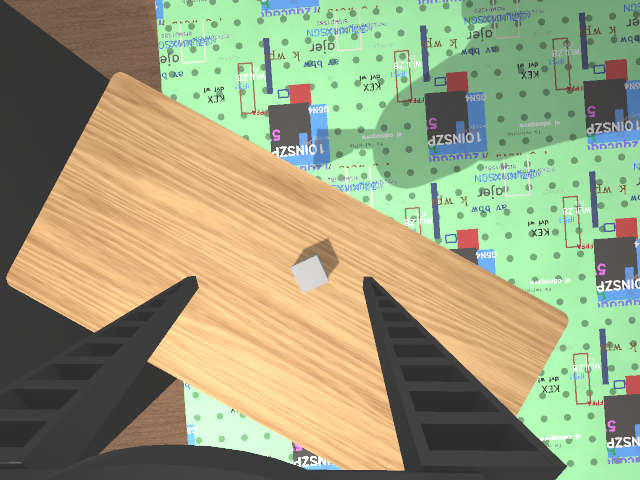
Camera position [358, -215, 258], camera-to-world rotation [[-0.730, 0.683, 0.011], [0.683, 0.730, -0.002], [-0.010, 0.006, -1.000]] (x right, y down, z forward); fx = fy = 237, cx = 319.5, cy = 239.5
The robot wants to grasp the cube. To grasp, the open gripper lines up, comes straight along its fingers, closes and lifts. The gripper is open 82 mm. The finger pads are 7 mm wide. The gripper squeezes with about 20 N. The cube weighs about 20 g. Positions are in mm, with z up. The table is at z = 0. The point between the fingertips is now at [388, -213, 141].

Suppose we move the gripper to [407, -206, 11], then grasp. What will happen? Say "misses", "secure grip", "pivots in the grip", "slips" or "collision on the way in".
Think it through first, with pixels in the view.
Open fingertips: [254, 276] and [333, 276]
Their height above the table: 11 mm
Way in: clear.
The fingers overlap it by 21 mm from their tips.
Width at the pads: 29 mm
Once gripped, the pads press on it about 5° from head-on.
Weight: about 20 g
Center of mass: [310, 272]
The pads can hold that.
Answer: secure grip

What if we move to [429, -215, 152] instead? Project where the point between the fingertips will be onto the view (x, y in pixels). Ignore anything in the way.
[205, 346]

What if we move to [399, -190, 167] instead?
[286, 359]

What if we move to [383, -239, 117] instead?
[263, 237]

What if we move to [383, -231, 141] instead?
[261, 249]

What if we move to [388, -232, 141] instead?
[254, 254]

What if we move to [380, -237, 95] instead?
[276, 237]

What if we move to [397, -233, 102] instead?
[258, 259]

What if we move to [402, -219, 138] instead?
[252, 290]
